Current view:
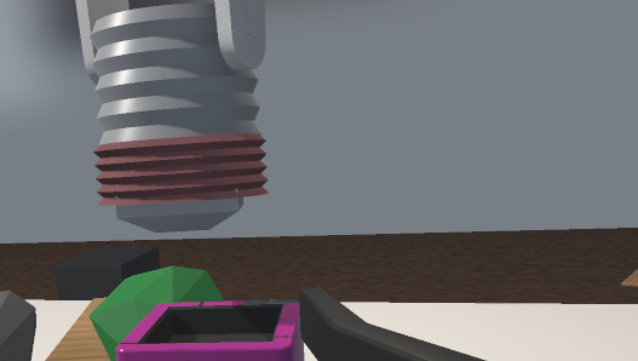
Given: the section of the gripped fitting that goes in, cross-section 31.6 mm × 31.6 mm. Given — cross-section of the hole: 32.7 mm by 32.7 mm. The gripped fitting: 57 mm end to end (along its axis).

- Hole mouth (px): (215, 322)
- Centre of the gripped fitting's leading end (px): (186, 228)
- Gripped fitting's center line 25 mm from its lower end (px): (179, 138)
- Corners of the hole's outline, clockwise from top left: (170, 307), (281, 304), (269, 340), (140, 342)
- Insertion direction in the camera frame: [0.08, 0.98, 0.16]
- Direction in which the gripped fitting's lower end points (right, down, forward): [0.07, 0.99, 0.10]
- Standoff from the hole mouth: 24 mm
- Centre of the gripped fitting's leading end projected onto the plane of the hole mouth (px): (193, 313)
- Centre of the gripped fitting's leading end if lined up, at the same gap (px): (208, 232)
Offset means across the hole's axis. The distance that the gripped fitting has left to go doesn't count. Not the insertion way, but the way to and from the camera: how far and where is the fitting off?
11 mm too far from the camera
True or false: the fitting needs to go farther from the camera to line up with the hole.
False
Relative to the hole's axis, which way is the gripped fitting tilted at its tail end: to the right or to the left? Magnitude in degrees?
0.8° right
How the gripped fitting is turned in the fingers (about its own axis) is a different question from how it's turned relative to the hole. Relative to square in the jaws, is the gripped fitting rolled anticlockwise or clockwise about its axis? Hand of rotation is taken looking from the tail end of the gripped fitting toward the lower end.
Anticlockwise
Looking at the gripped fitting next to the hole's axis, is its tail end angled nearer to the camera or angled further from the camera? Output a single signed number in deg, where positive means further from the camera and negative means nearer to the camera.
3.5
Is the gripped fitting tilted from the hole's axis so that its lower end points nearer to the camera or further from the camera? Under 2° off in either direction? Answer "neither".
Nearer
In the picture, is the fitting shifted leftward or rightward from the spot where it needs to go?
It's shifted leftward.
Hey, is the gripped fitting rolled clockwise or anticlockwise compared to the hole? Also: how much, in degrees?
5.9° anticlockwise
